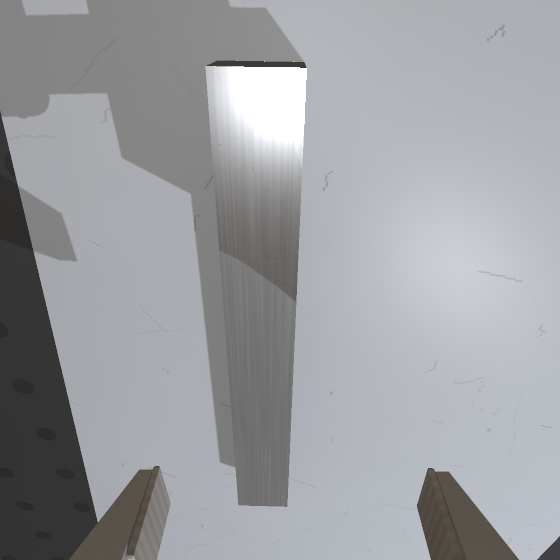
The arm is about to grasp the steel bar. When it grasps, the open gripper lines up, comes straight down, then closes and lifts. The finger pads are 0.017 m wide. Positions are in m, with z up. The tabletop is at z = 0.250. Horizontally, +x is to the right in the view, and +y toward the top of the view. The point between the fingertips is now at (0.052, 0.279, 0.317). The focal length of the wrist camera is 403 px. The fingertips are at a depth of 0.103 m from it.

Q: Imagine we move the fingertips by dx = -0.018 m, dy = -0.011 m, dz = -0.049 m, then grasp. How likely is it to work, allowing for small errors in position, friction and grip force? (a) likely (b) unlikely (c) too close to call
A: c
